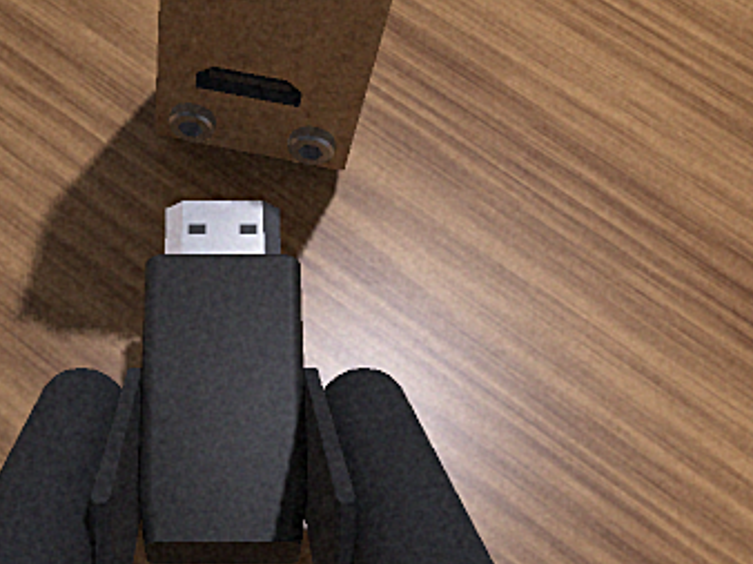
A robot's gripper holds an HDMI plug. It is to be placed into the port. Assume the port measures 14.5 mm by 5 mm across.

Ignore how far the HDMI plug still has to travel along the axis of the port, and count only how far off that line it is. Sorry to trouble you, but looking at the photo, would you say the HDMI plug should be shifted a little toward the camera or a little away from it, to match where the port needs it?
away
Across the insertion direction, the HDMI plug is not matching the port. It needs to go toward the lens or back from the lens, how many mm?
Back from the lens, 3 mm.
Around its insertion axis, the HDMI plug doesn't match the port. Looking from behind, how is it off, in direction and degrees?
Counter-clockwise by 4°
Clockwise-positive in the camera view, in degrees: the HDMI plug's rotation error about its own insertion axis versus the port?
-4°
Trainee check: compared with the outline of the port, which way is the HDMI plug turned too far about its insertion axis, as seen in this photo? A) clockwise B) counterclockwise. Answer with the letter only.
B
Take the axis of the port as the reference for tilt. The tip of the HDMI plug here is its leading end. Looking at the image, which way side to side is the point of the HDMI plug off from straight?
Left
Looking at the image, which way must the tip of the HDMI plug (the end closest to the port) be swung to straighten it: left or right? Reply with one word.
right
